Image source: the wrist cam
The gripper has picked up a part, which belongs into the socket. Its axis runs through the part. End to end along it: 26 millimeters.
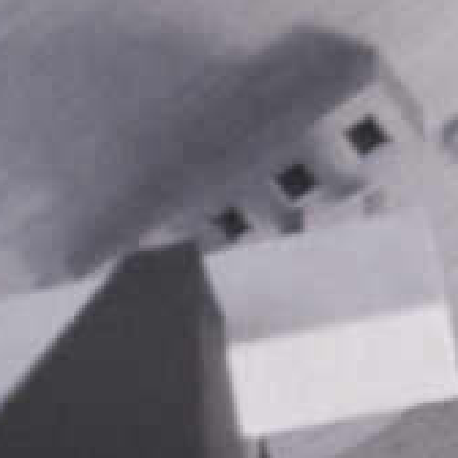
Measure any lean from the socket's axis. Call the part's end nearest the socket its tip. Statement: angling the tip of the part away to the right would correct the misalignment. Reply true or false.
true

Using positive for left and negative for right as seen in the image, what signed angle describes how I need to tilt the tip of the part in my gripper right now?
-1.6°

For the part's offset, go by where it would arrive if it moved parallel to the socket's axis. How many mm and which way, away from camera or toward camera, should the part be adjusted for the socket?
1 mm toward the camera.

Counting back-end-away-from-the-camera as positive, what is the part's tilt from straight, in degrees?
-1.9 degrees

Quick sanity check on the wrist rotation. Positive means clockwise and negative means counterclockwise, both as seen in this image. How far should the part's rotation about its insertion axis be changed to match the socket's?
-22.7°

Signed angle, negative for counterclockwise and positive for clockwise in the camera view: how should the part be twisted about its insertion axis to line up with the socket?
-22.7°

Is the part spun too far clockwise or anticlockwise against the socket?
clockwise

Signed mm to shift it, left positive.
-1 mm

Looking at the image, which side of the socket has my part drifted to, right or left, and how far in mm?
Left, 1 mm

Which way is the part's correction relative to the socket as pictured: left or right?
Right
